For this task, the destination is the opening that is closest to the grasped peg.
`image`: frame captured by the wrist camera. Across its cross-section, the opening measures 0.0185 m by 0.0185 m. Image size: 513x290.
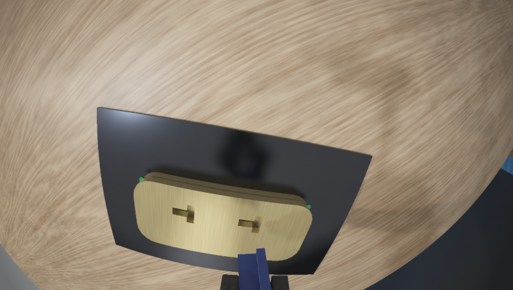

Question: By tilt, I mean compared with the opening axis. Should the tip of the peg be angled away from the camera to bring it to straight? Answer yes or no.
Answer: yes
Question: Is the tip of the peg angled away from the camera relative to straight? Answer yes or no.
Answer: no
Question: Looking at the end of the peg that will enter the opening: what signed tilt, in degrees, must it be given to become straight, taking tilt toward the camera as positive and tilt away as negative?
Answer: -6°
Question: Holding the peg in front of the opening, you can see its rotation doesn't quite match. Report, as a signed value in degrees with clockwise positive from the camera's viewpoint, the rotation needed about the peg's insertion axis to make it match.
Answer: +11 degrees
